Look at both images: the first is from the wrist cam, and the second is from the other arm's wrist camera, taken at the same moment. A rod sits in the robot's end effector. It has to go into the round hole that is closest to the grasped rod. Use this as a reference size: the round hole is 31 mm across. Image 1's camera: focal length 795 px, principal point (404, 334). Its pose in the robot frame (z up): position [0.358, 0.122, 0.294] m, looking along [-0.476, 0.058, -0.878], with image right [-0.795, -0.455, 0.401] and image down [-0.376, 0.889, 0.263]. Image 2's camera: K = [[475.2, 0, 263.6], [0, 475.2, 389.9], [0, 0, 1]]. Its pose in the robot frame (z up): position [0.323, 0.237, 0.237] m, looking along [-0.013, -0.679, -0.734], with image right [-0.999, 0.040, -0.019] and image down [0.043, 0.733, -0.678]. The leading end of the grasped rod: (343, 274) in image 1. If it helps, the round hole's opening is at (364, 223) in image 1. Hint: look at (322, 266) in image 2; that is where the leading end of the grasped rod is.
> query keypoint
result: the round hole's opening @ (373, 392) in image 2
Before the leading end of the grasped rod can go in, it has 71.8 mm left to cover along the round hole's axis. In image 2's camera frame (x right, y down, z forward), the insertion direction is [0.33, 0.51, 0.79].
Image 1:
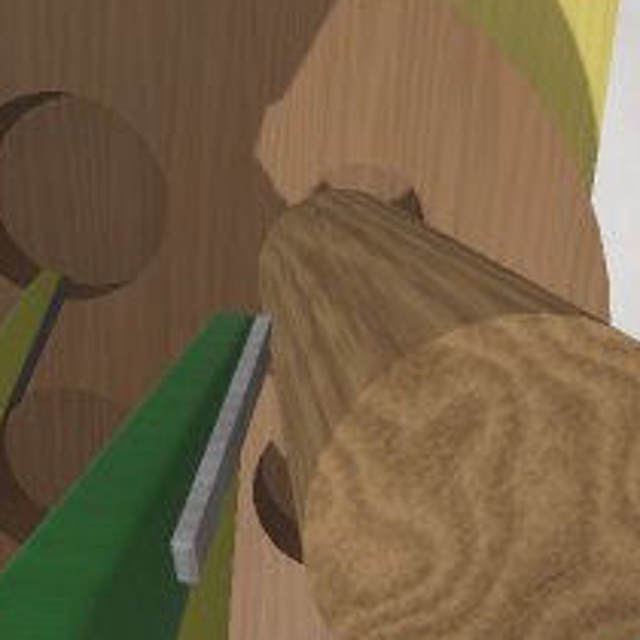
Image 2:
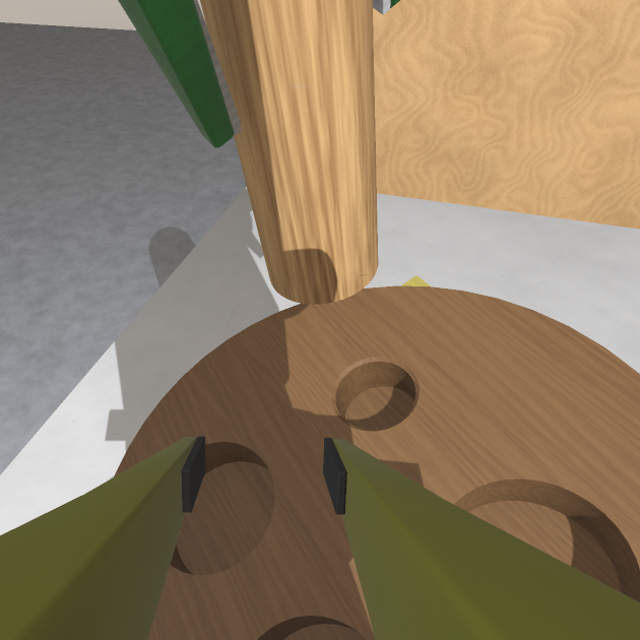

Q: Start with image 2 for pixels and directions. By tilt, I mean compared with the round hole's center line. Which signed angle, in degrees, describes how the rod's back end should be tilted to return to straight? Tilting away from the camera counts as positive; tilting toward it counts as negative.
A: -3°

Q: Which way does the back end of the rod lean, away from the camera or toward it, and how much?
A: Away from the camera, 3 degrees.

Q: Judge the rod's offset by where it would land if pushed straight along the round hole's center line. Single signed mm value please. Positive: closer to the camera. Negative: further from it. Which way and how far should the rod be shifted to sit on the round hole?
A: -2.0

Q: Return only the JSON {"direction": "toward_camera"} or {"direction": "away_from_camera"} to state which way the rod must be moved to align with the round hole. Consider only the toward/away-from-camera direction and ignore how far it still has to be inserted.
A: {"direction": "away_from_camera"}

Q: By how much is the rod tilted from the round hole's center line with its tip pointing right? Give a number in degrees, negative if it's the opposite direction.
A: -8

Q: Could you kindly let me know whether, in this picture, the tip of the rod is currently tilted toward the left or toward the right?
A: The tip is tilted toward the left.

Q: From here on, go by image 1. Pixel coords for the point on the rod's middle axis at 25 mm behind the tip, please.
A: (366, 306)

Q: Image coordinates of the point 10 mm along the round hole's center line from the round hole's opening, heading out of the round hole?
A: (365, 228)

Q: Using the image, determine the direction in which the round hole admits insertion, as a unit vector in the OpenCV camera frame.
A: [-0.05, -0.26, 0.97]

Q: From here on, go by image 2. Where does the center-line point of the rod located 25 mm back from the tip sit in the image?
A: (310, 179)

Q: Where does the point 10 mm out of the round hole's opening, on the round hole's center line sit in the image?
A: (369, 378)

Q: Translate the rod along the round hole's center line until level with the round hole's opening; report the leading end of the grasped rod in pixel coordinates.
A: (366, 399)

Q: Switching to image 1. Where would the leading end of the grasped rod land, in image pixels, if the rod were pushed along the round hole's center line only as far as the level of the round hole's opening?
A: (349, 224)

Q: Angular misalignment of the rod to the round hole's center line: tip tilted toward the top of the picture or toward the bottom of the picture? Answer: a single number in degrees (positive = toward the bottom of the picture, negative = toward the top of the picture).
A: 0
